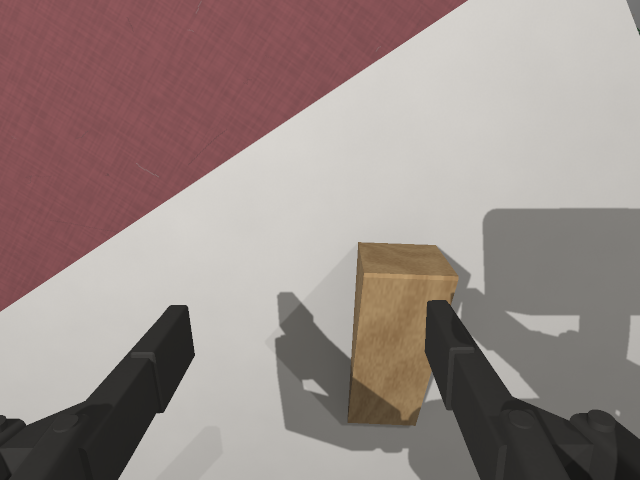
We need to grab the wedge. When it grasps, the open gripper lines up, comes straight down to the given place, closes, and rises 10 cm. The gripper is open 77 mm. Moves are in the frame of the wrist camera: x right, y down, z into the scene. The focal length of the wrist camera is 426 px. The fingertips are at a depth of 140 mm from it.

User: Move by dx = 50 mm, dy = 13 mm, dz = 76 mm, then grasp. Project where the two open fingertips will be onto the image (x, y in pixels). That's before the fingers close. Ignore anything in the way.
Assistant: (334, 324) and (487, 322)

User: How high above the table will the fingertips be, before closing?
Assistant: 13 mm

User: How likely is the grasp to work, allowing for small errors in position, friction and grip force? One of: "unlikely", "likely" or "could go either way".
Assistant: likely

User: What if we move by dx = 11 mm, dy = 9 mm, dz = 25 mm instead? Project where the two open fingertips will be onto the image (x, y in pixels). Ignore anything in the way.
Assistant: (240, 339) and (438, 335)

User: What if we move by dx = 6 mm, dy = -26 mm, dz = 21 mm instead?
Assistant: (224, 251) and (428, 246)

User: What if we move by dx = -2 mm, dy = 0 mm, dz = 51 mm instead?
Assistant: (220, 306) and (392, 303)

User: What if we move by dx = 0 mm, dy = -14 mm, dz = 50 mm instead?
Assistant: (225, 275) and (397, 271)

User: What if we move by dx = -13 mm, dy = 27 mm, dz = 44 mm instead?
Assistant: (193, 370) and (370, 367)

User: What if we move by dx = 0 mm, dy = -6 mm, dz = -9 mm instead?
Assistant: (183, 318) and (432, 314)

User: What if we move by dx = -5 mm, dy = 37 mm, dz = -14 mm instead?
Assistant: (162, 464) and (422, 462)

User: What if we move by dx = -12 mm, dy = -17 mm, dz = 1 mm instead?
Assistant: (156, 278) and (387, 273)
